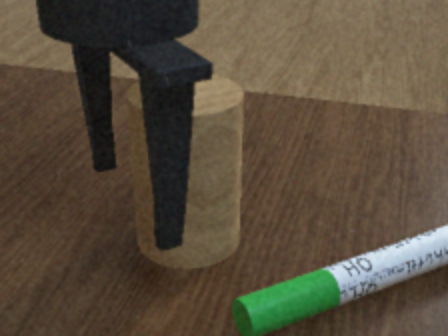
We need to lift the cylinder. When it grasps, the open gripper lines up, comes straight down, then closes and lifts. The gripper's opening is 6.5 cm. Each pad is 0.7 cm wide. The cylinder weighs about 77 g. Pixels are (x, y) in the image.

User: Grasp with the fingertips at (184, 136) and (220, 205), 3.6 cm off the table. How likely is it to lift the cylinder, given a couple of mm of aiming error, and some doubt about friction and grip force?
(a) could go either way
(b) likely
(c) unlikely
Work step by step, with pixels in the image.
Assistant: Way in: clear.
The fingers overlap it by 3.7 cm from their tips.
Width at the pads: 4.6 cm
Once gripped, the pads press on it about 10° from head-on.
Weight: about 77 g
Center of mass: (187, 170), 0.7 cm horizontally from the middle of where it's gripped
The pads can hold that.
Answer: b
